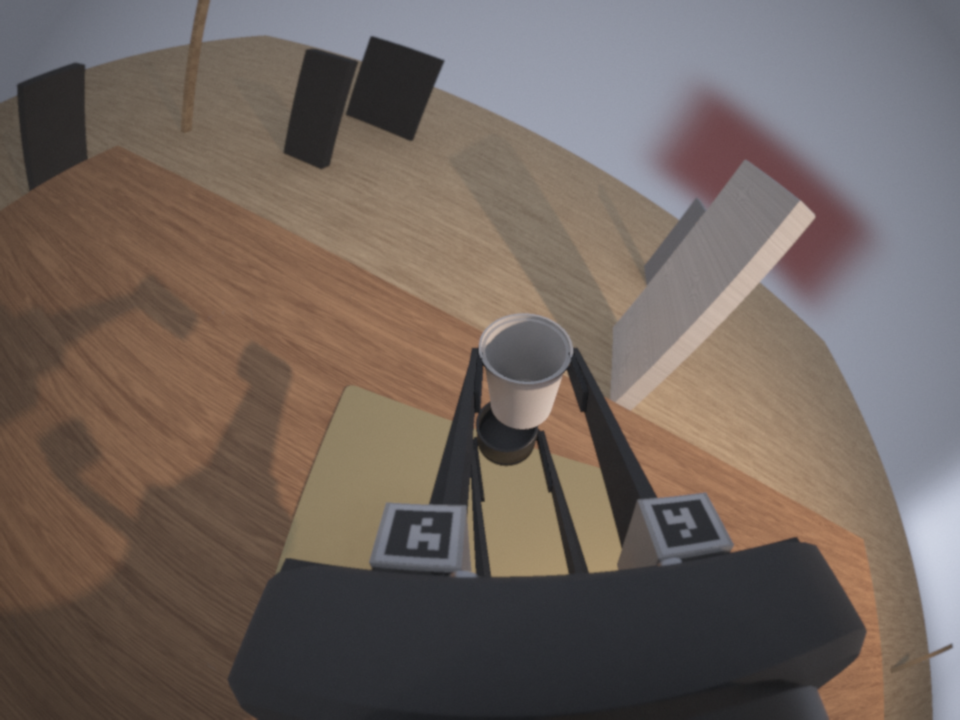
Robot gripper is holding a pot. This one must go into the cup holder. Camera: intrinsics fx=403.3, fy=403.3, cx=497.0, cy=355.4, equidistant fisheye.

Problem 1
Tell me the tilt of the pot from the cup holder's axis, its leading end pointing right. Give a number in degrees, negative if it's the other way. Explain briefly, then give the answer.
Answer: Leading end at [521, 402]
30 mm back along its center line: [524, 363]
If it were straight, that would be at [524, 366]
The difference has a component of 0.3 px left
At about 2.33 px/mm, that's 0.3 / 2.33 = 0.1 mm
Its rear end leans asin(0.1 / 30) = 0° that way
Answer: 0

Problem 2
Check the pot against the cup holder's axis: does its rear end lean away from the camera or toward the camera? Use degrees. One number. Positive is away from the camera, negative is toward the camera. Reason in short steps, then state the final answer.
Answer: If it were straight, the pot would be seen about 31° from end-on
It's seen about 34° from end-on
Its rear end leans 34 - 31 = 3° away from the camera, so its leading end points toward the camera
Answer: 3

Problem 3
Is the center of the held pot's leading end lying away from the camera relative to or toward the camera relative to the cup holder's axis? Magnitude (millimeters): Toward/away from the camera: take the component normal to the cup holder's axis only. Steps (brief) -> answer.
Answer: Leading end at [521, 402], cup holder at [507, 423]
Gap along the axis ≈ 40.0 mm
Pushed straight in, it lands at [517, 437]
Its miss has a component of 13.8 px toward the camera
Scale that way ≈ 1.53 px/mm
Offset = 13.8 / 1.53 = 9.0 mm
Answer: Toward, 9.0 mm

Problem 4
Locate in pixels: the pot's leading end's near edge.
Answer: [519, 428]

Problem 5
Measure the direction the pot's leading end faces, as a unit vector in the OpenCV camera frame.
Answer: [0.00, 0.65, 0.76]
